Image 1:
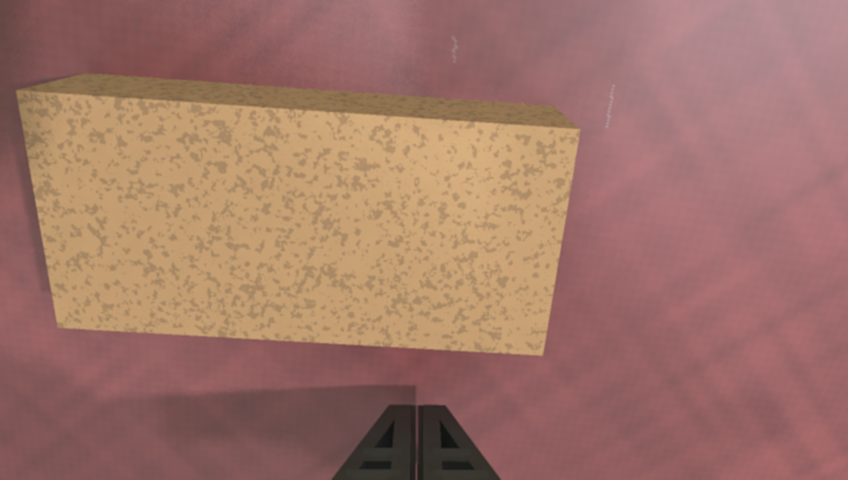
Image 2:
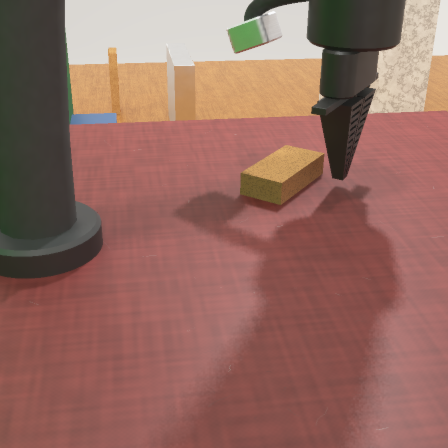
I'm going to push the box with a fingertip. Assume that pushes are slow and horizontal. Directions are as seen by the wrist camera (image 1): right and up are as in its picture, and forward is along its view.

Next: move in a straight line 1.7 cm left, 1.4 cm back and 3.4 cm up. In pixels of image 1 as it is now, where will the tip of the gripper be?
(322, 259)

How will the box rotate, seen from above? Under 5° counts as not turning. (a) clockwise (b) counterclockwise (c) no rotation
c
